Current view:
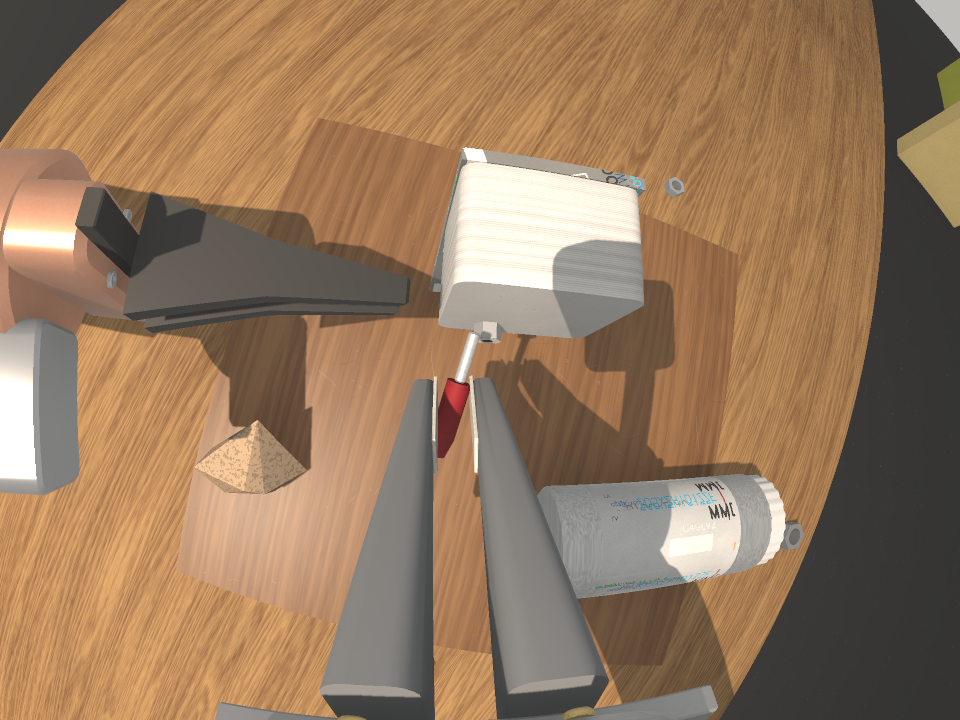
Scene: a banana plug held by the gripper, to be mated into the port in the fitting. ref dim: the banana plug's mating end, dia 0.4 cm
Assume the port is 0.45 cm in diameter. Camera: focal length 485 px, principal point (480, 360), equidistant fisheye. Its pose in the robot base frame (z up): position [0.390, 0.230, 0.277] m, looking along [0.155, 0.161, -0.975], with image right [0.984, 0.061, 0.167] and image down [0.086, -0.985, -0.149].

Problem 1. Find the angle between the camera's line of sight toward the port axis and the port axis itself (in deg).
79°

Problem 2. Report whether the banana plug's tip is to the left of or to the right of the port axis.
left

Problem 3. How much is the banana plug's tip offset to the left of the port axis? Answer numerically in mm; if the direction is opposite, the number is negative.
4.6

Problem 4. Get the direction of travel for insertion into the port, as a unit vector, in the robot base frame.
[-0.01, 1.00, 0.00]

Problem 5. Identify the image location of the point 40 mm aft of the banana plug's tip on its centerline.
(441, 440)

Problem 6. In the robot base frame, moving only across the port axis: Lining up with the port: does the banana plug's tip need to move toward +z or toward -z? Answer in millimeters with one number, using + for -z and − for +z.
21.0

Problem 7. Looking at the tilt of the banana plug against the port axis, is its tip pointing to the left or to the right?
right

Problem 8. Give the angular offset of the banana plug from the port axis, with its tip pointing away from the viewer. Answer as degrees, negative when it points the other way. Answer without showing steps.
-15

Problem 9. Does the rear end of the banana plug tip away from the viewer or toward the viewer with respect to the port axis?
away

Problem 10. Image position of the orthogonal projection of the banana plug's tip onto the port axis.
(486, 345)

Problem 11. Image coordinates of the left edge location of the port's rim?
(481, 340)

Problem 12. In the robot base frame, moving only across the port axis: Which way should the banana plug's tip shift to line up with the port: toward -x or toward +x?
+x

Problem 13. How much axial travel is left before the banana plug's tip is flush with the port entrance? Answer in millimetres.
1.7 mm

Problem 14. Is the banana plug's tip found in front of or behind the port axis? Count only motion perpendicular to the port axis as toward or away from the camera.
in front

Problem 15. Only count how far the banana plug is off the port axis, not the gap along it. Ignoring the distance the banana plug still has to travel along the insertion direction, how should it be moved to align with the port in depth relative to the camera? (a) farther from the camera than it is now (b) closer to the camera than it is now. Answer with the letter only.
a

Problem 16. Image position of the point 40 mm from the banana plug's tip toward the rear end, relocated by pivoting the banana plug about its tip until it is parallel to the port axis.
(469, 450)

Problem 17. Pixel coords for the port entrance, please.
(487, 340)

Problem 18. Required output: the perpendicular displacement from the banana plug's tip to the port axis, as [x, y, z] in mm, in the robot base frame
[8.0, 0.1, -21.0]

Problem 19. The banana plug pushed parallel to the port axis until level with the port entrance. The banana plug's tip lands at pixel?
(475, 327)

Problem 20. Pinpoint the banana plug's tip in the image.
(474, 332)

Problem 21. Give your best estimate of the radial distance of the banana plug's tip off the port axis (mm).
22.5 mm

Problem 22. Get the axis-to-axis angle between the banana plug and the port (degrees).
21°
